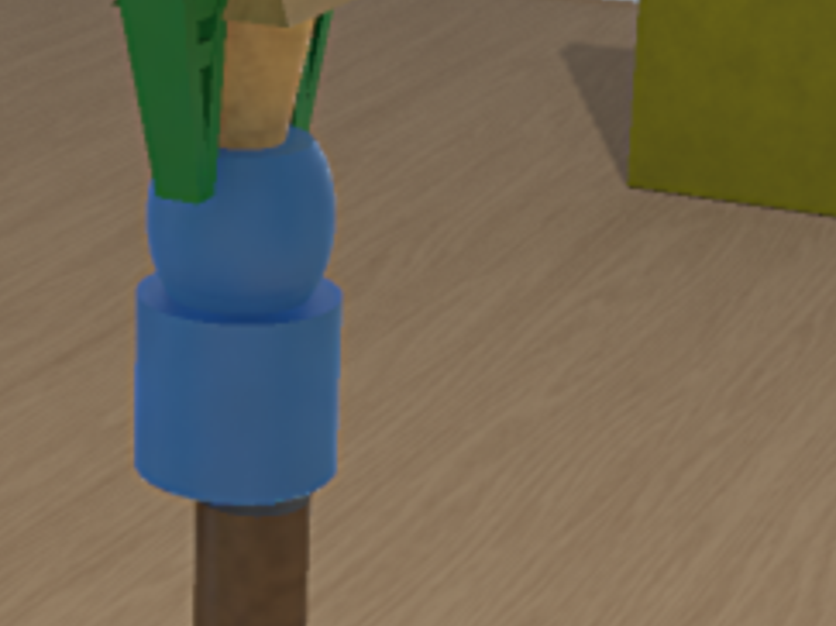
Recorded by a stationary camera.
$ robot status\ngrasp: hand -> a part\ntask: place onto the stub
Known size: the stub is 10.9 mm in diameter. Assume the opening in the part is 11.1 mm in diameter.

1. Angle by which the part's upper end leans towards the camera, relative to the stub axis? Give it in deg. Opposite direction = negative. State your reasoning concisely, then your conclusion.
If it were straight, the part would be seen about 68° from end-on
It's seen about 68° from end-on
Its upper end leans 68 - 68 = 0°
=> 0
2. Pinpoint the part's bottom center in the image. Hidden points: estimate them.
(235, 467)
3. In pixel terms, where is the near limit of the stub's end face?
(252, 516)
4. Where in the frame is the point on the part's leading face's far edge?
(236, 430)
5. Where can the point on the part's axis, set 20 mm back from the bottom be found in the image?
(239, 263)
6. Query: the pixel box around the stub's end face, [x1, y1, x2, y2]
[195, 472, 311, 516]
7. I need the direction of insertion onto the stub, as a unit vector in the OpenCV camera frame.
[0.00, 0.96, 0.27]
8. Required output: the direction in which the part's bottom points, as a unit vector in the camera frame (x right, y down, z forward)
[0.00, 0.96, 0.26]
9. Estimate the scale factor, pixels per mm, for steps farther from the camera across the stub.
4.1
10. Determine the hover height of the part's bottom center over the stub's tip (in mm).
3.4
